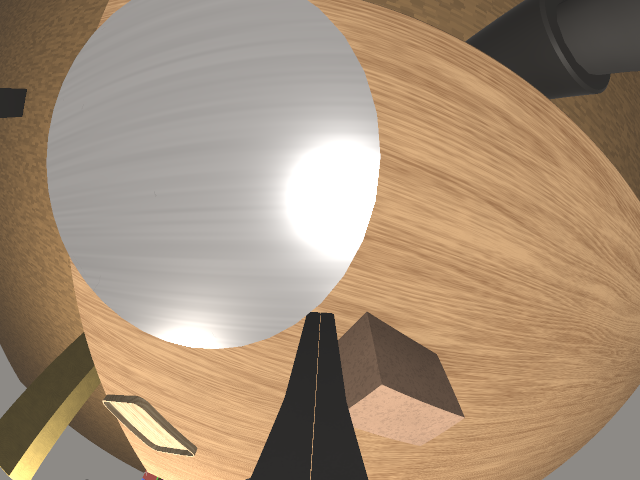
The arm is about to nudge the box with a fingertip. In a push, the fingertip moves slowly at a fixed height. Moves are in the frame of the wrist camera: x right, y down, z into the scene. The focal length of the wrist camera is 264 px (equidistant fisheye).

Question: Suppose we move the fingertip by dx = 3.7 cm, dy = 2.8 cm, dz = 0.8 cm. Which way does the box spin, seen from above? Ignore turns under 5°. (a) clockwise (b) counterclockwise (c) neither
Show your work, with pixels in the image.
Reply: The push goes from (320, 314) to (384, 354).
In the image, it goes mostly right.
The center of mass is at (395, 383).
The push's line passes above the center of mass.
Pushing right, above the center of mass, turns it clockwise.
Answer: a

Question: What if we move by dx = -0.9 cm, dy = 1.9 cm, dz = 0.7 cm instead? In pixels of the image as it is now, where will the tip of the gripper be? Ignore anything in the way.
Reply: (305, 343)

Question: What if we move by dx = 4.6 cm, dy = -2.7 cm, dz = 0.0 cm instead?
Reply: (408, 262)

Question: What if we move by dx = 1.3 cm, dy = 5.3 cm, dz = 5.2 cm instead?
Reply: (338, 361)

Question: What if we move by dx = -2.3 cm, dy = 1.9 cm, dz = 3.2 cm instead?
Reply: (284, 328)

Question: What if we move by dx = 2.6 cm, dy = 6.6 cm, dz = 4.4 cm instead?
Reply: (355, 381)

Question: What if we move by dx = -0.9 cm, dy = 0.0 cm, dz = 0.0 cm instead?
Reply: (303, 314)
